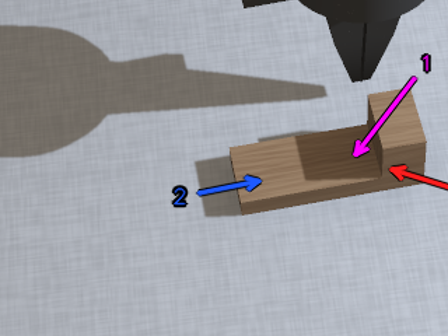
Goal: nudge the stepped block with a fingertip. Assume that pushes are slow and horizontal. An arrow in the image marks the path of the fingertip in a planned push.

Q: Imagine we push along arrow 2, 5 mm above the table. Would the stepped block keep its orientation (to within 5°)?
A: Yes.

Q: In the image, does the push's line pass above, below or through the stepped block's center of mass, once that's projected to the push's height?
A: Through it

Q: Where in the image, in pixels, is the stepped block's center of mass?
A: (349, 154)
